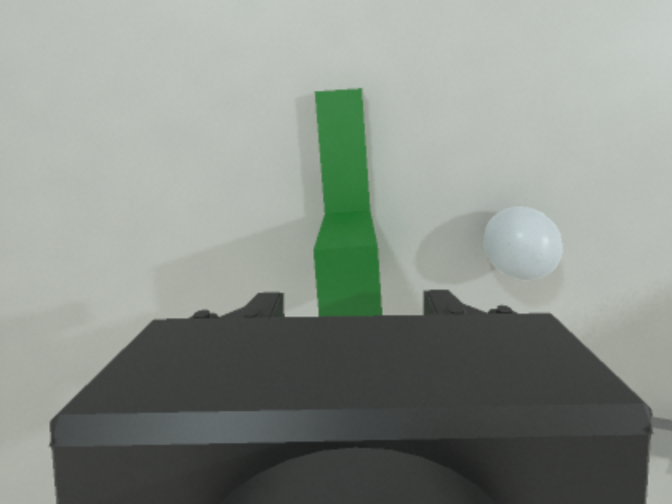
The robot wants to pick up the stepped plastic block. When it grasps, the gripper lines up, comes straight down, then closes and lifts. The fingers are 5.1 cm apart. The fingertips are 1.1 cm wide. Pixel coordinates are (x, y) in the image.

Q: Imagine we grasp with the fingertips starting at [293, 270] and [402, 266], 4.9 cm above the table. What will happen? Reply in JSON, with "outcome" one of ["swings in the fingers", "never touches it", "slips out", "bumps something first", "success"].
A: {"outcome": "success"}
